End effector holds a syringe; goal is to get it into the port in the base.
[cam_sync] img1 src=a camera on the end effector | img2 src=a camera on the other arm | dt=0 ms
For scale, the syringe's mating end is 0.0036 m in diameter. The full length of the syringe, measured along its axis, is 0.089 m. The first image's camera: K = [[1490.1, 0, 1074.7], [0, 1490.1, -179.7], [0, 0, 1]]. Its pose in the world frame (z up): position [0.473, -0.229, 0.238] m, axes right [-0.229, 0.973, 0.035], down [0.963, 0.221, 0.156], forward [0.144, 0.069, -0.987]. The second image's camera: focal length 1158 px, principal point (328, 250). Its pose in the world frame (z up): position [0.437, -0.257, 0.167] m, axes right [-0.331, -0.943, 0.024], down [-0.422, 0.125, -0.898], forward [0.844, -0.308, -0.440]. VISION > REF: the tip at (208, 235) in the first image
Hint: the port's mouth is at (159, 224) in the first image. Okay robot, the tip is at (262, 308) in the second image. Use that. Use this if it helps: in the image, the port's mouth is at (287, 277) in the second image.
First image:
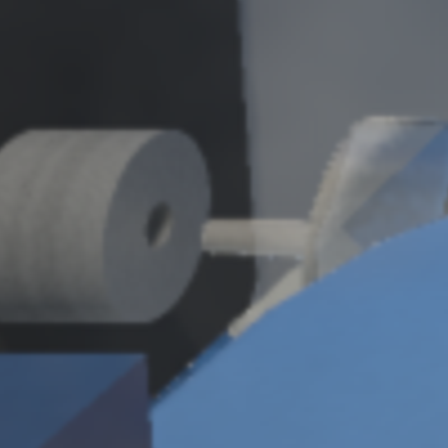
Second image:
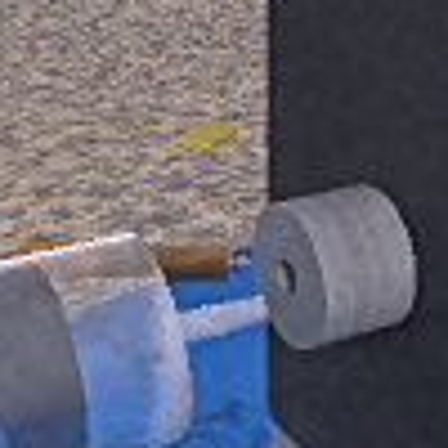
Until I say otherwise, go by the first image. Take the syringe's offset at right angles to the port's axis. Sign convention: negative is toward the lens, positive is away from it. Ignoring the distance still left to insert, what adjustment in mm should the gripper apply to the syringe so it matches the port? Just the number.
-6
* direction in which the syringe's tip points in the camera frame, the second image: [0.88, -0.21, 0.42]
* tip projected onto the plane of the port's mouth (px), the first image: (193, 235)
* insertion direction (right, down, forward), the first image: [-1.00, -0.02, -0.04]
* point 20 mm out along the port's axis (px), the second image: (119, 319)
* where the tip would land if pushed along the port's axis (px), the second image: (272, 305)
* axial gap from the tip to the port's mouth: 1 mm
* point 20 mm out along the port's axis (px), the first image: (383, 226)
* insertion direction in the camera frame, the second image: [0.85, -0.21, 0.48]
